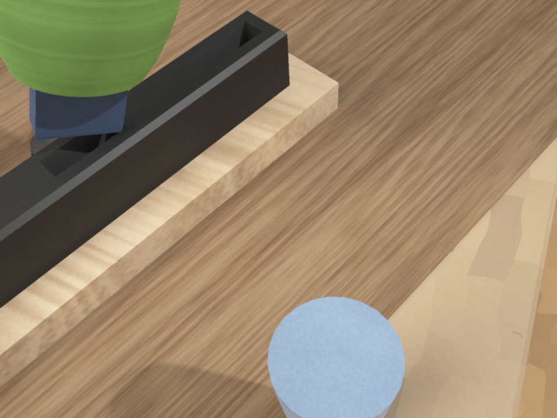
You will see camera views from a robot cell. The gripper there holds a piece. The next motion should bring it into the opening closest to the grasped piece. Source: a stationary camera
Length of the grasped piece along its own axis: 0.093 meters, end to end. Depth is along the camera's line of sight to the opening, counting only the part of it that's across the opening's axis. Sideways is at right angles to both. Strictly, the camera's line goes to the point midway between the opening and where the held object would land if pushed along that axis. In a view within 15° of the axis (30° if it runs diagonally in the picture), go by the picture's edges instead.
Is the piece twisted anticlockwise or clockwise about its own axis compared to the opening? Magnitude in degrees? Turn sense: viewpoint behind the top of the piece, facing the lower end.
20 degrees clockwise
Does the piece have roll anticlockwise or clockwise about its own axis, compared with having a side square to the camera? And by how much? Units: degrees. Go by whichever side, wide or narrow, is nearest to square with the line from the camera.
17 degrees anticlockwise
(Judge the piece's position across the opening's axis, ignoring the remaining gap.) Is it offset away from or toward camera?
Away
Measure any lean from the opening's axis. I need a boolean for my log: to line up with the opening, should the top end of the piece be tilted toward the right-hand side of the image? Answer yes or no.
no
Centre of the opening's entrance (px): (83, 144)
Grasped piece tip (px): (76, 127)
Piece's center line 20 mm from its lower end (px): (80, 77)
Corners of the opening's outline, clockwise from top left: (38, 161), (108, 113), (125, 127), (55, 177)
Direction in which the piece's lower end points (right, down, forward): [-0.27, 0.68, 0.68]
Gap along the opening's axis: 6.1 mm
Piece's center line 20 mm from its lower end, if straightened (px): (56, 82)
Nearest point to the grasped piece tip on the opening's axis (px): (77, 131)
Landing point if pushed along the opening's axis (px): (82, 140)
